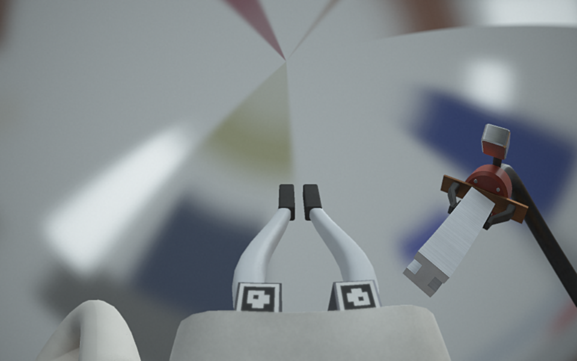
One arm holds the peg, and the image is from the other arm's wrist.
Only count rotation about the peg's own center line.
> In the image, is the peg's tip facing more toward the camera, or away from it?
toward
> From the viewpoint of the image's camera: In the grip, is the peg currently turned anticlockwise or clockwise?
clockwise
